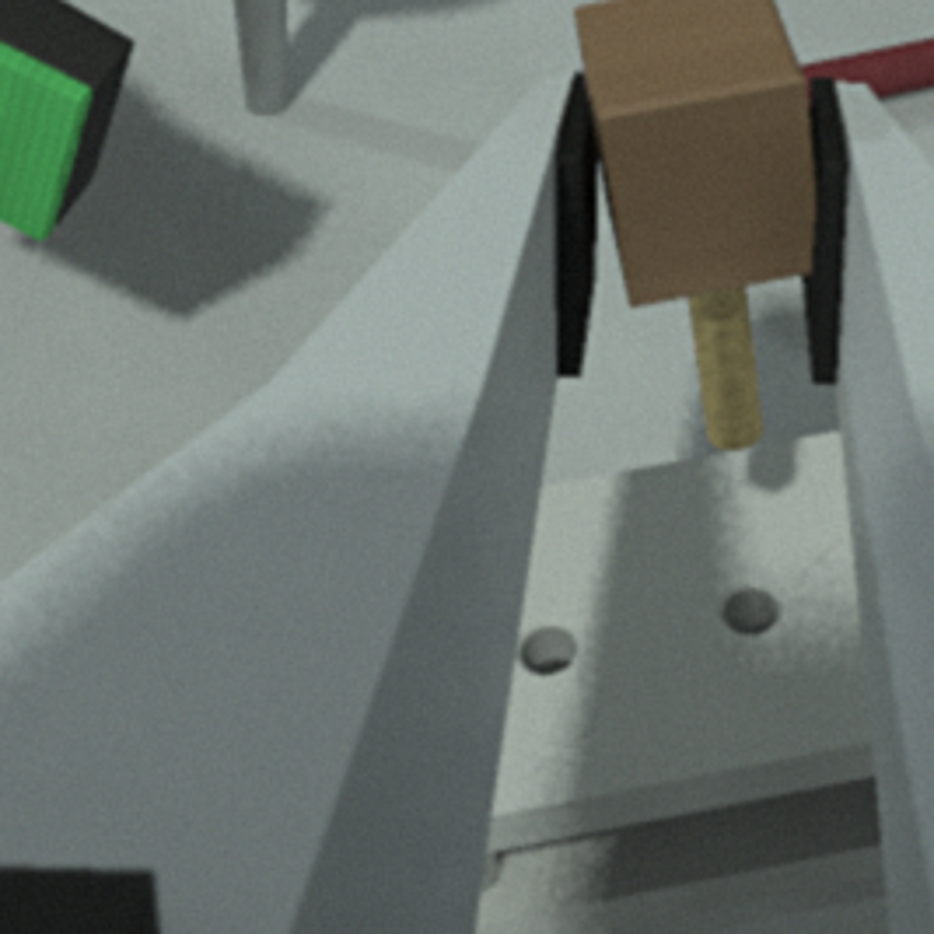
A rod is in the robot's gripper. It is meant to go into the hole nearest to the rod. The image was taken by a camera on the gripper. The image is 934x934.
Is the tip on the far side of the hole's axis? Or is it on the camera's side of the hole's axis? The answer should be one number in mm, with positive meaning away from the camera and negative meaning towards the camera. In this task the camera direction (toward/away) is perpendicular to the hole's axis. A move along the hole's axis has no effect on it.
3.3
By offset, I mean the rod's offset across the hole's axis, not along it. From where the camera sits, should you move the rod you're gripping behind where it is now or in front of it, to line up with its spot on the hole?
In front
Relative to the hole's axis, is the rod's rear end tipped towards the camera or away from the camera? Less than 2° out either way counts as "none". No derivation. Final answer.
away
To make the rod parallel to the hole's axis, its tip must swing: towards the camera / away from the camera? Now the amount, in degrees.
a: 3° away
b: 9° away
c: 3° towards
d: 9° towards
a
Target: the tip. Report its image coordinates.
[734, 430]
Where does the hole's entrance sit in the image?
[750, 608]
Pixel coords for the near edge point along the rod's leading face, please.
[736, 450]
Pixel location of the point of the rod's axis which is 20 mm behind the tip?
[711, 249]
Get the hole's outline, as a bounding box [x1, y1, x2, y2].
[722, 585, 779, 632]
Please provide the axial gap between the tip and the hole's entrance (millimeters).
20.5
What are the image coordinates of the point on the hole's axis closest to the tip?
[736, 459]
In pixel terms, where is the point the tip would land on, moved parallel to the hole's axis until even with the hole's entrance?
[748, 579]
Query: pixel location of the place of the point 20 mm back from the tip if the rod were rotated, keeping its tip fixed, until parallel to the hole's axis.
[718, 258]
